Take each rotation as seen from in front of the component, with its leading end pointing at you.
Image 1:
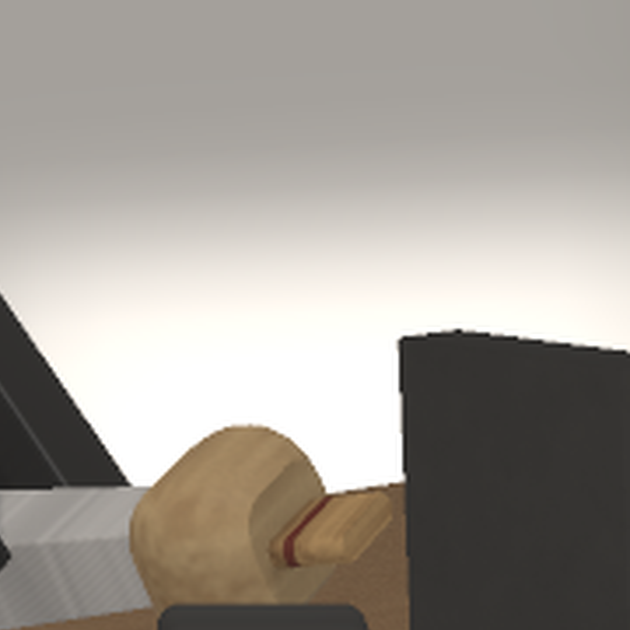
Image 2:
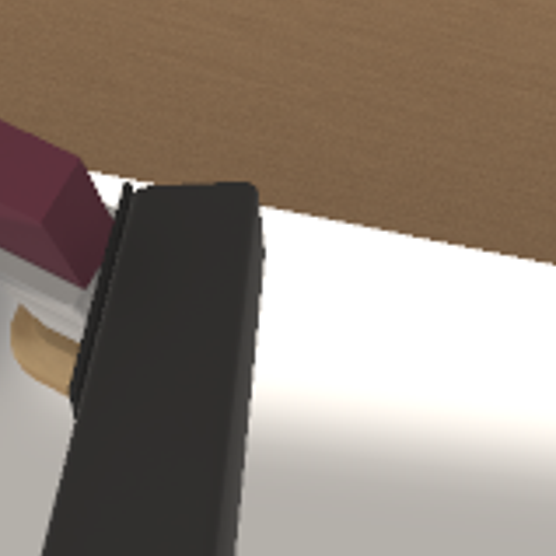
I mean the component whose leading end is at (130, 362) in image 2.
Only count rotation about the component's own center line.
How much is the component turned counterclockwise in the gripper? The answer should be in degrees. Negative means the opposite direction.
29
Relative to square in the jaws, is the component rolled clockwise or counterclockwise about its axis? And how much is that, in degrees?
Counterclockwise, 29°
